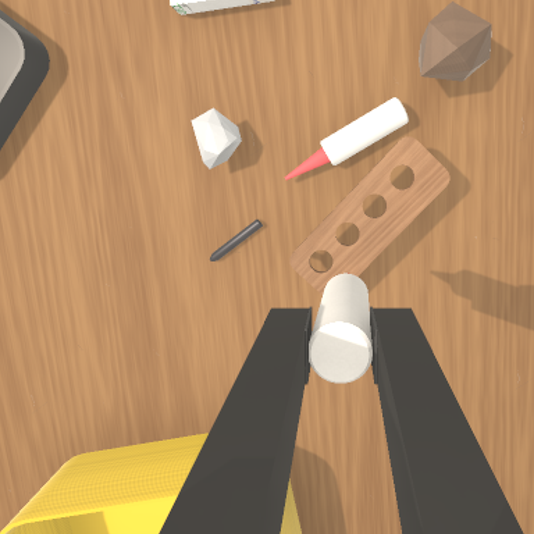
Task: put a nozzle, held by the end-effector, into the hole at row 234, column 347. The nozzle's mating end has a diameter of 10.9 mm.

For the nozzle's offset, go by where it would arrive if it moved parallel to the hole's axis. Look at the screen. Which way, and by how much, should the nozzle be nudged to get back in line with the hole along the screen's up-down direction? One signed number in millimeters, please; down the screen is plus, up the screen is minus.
-11.7 mm
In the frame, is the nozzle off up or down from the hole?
down
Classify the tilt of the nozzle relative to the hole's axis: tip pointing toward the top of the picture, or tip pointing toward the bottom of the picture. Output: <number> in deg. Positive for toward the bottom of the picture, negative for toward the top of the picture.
0
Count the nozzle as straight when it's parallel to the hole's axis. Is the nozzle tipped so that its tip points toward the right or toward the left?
Its tip points toward the right.
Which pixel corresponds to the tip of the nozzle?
[348, 275]
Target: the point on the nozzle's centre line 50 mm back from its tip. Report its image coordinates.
[344, 309]
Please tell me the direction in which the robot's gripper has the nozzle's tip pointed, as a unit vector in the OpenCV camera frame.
[0.04, -0.15, 0.99]
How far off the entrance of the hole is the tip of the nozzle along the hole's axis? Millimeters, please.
Can't tell exactly when looking along the axis: probably 38 to 64 mm. A look from the side would help.
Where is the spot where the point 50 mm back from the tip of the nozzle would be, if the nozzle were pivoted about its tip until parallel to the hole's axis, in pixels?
[350, 310]
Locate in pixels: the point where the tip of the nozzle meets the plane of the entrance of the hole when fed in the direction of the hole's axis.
[346, 252]
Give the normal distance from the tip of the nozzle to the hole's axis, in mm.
11.7 mm
